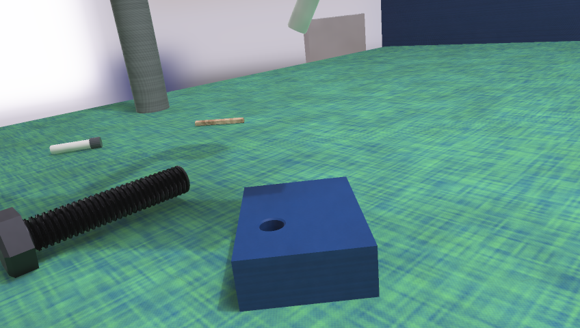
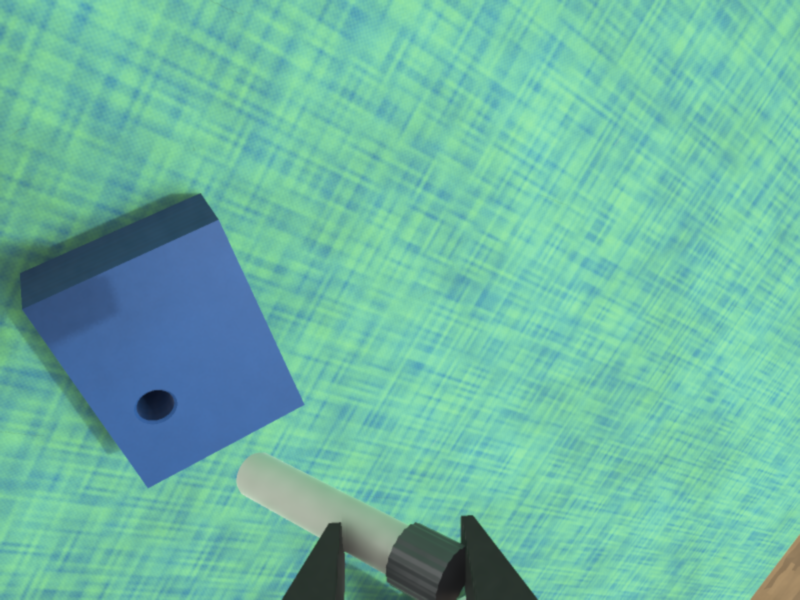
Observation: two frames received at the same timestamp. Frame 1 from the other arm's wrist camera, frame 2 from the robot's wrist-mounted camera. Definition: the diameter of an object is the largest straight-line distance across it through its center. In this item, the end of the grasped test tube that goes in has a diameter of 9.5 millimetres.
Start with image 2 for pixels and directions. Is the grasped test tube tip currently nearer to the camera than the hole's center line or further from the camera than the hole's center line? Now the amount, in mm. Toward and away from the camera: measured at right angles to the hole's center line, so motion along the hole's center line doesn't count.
nearer, 33 mm

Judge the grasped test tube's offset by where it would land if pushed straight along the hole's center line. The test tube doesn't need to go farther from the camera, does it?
Yes, it does.

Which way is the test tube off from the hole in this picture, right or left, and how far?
Right, 16 mm

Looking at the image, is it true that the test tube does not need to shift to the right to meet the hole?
Yes

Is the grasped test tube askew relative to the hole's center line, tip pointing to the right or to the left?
left
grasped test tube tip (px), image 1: (296, 29)
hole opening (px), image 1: (271, 224)
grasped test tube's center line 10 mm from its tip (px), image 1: (304, 8)
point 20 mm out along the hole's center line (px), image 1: (266, 183)
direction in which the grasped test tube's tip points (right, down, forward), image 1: [-0.38, 0.84, 0.38]
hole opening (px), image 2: (156, 406)
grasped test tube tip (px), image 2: (251, 472)
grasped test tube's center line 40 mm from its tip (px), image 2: (409, 555)
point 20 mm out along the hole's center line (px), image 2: (167, 444)
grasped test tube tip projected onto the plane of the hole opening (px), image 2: (176, 300)
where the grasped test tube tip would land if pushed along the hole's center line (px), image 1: (311, 192)
